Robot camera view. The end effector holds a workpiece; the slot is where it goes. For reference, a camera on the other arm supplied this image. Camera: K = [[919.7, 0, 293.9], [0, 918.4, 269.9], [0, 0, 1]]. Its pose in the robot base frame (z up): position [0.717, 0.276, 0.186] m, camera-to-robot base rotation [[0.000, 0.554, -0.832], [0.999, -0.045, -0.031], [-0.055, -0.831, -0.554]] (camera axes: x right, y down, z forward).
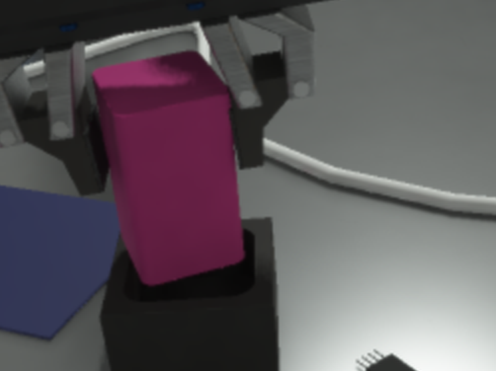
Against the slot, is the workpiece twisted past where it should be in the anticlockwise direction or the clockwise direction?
anticlockwise
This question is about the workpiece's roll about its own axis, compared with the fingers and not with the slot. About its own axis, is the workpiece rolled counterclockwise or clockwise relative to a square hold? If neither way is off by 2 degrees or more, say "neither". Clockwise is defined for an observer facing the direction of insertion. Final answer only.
Counterclockwise
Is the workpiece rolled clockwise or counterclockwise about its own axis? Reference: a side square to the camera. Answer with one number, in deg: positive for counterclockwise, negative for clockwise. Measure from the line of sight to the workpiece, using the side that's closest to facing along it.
12.0
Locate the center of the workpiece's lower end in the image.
[181, 246]
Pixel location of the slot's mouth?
[191, 262]
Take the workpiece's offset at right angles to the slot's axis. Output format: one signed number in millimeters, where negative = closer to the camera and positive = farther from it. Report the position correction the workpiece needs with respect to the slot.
-4.4
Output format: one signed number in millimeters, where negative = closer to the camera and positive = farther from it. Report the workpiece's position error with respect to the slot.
4.4
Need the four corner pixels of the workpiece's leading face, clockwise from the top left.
[120, 232], [213, 209], [245, 260], [145, 287]
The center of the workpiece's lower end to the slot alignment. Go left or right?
Right
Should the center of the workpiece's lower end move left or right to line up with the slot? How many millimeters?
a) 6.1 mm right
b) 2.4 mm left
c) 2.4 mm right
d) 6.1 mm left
c
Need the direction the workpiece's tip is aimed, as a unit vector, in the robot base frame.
[-0.07, -0.02, -1.00]
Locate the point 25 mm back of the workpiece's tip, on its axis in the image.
[172, 180]
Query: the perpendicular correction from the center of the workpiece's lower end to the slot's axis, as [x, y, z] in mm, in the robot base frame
[3.9, 3.1, 0.0]
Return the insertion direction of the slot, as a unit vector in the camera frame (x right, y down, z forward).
[0.05, 0.83, 0.55]
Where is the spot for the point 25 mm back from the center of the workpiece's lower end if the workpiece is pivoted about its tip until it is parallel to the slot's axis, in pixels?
[171, 177]
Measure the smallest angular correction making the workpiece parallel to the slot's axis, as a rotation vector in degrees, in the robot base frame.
[1, -4, 0]
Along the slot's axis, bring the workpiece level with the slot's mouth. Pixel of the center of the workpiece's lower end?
[183, 256]
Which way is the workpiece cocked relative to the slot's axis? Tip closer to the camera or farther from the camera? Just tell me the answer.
Farther
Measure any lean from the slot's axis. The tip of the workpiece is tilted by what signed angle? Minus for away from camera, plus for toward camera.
-3.9°
